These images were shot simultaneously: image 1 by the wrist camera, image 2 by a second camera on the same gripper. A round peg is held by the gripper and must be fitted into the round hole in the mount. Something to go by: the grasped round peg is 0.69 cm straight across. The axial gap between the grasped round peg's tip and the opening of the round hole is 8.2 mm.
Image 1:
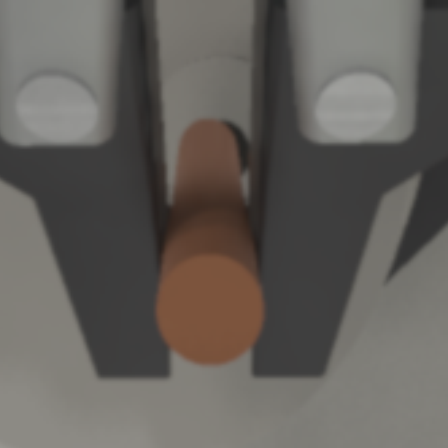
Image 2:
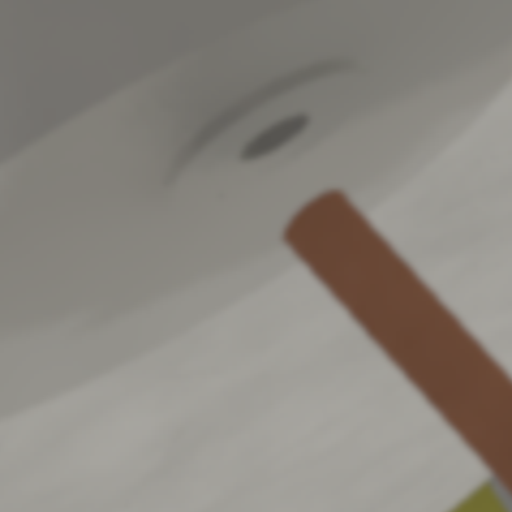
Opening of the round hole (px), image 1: (222, 153)
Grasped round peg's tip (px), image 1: (207, 151)
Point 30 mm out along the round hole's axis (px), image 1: (162, 198)
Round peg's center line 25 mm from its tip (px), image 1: (208, 188)
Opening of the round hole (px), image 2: (274, 137)
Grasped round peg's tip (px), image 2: (313, 217)
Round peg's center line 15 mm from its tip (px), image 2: (422, 337)
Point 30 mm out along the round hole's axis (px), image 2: (458, 416)
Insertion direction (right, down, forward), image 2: [-0.55, -0.83, 0.04]
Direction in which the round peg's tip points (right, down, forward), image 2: [-0.67, -0.72, 0.19]
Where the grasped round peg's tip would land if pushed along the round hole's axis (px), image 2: (263, 141)
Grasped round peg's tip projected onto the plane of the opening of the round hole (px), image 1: (221, 141)

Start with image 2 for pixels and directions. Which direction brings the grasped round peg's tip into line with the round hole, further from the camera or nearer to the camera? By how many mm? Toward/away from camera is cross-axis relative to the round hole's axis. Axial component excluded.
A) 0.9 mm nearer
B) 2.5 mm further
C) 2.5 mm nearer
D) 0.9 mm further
D

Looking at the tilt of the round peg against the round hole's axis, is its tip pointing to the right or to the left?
Left

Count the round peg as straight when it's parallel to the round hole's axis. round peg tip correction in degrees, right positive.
8

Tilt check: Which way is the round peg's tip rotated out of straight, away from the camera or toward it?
The tip is rotated 10° away from the camera.

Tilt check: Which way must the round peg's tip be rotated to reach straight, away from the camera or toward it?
The tip must be rotated 10° toward the camera.

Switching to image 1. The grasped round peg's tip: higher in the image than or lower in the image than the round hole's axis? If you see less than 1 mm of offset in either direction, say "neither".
Higher

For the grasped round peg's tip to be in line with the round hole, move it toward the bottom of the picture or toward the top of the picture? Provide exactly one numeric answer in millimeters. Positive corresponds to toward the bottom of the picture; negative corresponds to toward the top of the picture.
+1.3
